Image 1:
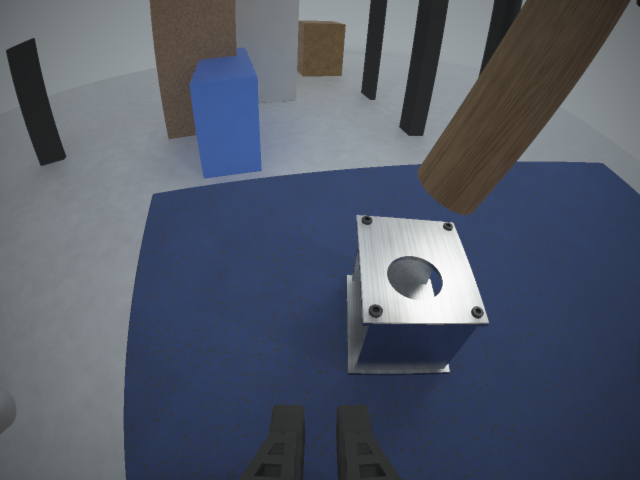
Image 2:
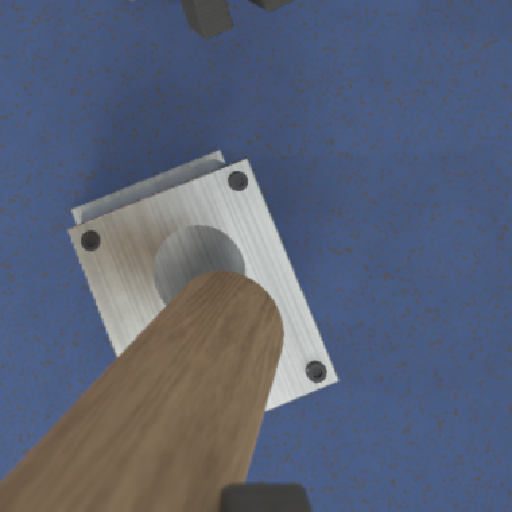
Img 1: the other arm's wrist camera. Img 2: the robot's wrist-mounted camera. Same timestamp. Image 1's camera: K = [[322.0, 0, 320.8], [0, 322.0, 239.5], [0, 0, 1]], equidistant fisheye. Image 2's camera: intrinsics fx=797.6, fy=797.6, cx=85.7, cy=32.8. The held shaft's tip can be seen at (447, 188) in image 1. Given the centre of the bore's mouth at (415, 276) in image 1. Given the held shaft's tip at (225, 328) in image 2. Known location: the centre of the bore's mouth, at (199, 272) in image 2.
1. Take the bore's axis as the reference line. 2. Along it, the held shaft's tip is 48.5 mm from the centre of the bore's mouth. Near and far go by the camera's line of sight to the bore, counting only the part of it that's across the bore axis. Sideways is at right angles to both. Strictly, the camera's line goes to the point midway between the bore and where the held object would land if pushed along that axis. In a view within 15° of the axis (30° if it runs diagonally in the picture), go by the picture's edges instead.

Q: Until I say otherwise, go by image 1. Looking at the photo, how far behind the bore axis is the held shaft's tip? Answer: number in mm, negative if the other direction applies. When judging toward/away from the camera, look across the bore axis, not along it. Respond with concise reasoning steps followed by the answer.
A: Image 1: leading end at (447, 188), bore at (415, 276)
Image 2: leading end at (225, 328), bore at (199, 272)
Let g be the gap along the axis, d the offset away from image 1's camera, and s the offset to the right in image 1
s ≈ 0.0 mm
In image 1 it looks 36.8 mm out along the axis: 0.7 g + 0.71 d = 36.8
In image 2 it looks -2.5 mm across the axis (right is positive): -0.62 d - 0.78 s = -2.5
Solving: g = 48.5 mm, d = 4.0 mm
Answer: 4.0
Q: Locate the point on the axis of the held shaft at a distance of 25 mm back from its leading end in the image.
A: (483, 140)
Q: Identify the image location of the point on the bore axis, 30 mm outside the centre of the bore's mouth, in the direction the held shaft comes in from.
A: (433, 229)
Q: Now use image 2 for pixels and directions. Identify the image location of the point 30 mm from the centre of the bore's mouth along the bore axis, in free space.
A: (214, 294)
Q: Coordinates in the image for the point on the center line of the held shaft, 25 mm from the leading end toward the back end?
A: (208, 359)
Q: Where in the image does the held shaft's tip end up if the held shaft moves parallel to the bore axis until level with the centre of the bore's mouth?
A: (198, 286)
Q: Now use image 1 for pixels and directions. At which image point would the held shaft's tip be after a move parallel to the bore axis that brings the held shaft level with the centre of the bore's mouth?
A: (417, 271)
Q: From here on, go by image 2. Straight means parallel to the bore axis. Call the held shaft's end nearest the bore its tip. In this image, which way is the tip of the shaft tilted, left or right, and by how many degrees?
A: Right, 18 degrees
